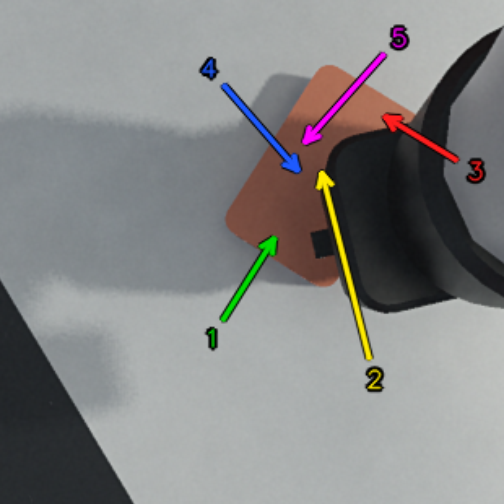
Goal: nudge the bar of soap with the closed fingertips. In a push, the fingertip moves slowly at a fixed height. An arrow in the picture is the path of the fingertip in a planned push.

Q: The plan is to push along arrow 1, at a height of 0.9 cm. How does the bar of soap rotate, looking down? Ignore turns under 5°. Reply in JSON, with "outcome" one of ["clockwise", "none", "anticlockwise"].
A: {"outcome": "none"}
